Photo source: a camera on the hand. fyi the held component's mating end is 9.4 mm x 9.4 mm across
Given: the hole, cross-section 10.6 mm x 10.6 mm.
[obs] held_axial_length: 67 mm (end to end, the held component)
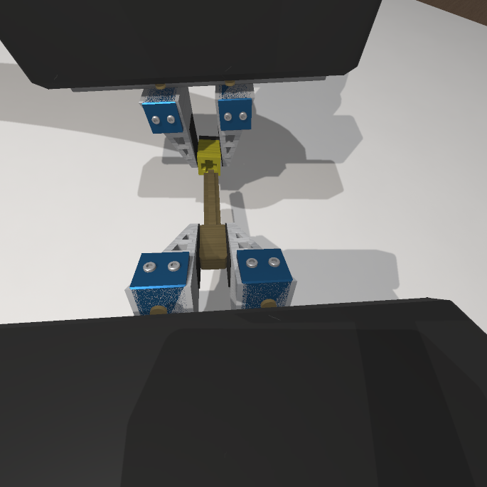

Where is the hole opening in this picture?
[209, 166]

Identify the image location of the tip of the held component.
[211, 174]

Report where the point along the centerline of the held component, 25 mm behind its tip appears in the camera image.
[211, 202]

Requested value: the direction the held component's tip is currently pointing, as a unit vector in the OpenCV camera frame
[-0.08, -0.82, 0.56]

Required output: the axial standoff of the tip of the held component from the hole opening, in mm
7.6

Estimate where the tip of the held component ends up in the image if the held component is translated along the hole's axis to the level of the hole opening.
[211, 166]

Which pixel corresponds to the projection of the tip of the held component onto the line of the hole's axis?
[208, 174]

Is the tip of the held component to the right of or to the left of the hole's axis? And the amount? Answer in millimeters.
1.5 mm right

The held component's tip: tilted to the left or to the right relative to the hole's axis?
left

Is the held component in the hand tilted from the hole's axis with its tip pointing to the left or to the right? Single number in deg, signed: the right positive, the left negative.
-2.8

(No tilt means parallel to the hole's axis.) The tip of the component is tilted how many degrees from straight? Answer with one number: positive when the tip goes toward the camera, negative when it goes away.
-1.9°

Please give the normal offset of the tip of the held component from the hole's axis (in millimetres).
1.5
